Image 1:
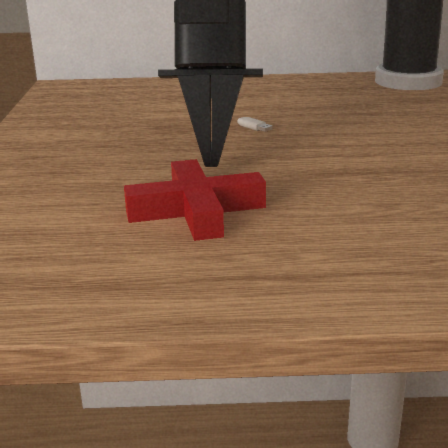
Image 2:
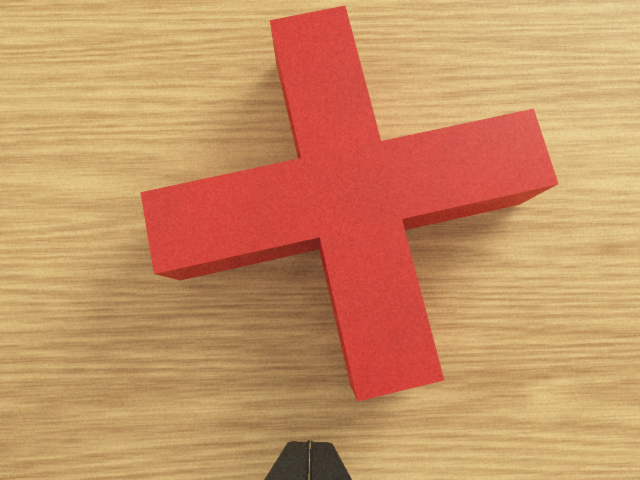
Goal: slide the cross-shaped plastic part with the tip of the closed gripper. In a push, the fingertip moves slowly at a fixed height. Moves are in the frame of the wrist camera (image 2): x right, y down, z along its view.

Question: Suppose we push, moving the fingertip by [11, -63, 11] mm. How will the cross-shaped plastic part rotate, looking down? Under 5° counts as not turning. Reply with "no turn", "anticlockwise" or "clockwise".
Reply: anticlockwise
